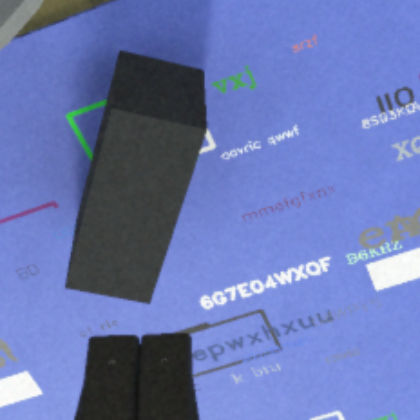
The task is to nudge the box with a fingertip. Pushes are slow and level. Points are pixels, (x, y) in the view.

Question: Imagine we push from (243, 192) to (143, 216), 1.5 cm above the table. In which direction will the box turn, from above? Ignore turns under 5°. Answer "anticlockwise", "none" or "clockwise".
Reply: clockwise

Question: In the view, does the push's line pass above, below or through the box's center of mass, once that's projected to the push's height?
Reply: Below it

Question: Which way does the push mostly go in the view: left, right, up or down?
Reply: left
